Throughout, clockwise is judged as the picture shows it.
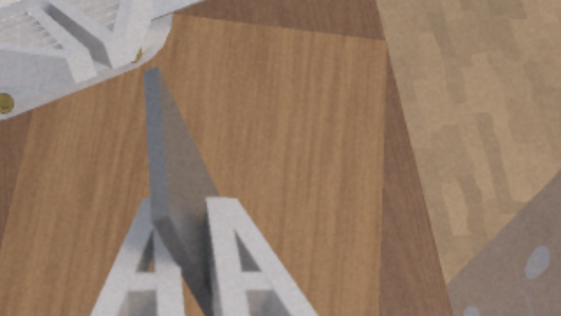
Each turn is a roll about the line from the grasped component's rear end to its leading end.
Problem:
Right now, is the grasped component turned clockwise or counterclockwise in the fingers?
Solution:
Counterclockwise

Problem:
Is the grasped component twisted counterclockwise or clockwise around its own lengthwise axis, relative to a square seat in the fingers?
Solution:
Counterclockwise
